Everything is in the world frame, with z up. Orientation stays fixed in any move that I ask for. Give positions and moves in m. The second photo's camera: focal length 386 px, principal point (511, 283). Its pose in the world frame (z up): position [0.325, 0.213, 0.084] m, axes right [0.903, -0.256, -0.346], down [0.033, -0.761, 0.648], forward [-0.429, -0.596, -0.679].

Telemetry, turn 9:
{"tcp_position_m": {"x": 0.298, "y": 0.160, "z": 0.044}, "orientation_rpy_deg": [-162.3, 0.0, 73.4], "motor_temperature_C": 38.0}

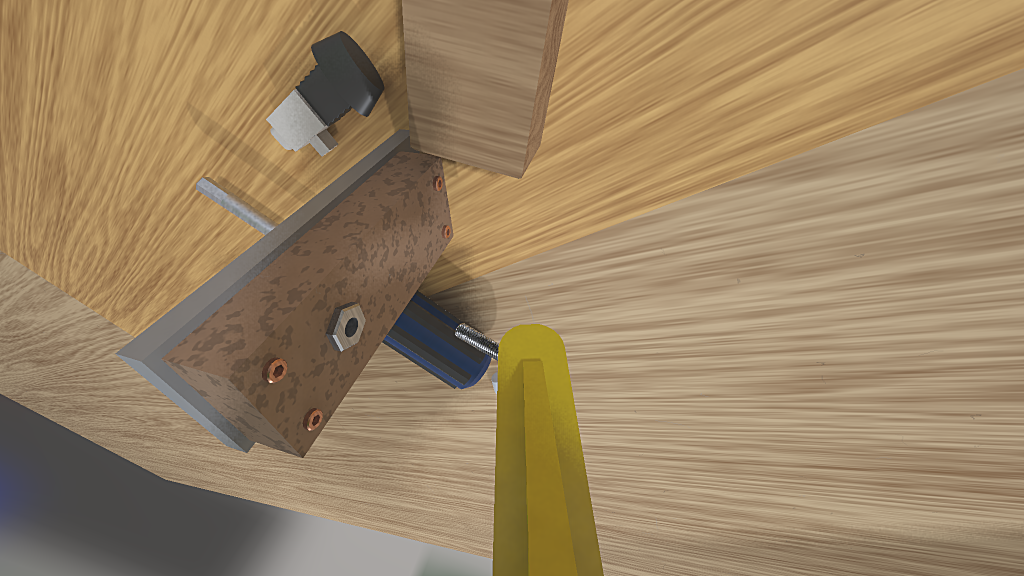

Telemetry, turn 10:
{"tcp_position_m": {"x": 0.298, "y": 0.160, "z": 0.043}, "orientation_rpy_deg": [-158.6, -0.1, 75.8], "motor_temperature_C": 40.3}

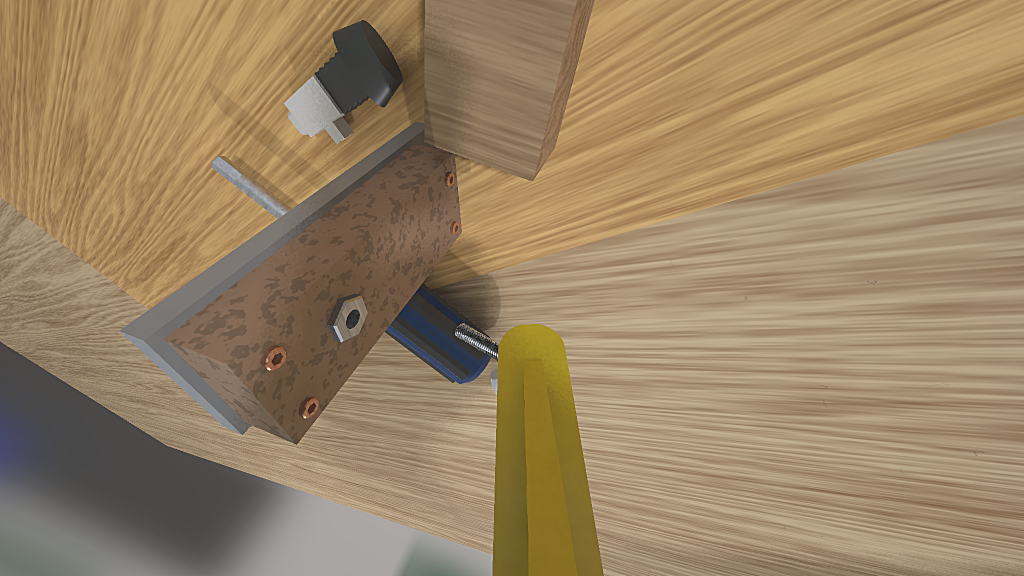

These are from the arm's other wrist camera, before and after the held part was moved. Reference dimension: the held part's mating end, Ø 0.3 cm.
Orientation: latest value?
[-158.6, -0.1, 75.8]
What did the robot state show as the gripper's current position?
{"x": 0.298, "y": 0.160, "z": 0.043}
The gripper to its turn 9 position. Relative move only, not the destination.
{"x": 0.000, "y": 0.000, "z": 0.001}
